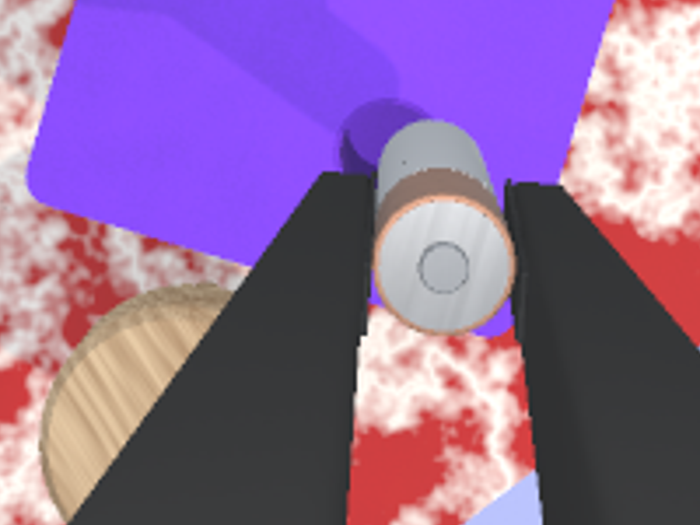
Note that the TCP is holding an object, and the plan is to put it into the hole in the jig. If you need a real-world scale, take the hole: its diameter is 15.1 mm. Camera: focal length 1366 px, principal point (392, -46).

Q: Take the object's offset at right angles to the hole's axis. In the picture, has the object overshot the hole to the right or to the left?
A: It has overshot to the right.
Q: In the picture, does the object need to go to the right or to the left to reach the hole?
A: It needs to go to the left.
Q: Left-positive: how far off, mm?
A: -6 mm
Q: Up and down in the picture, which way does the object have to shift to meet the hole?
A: Down
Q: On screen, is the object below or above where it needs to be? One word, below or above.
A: above
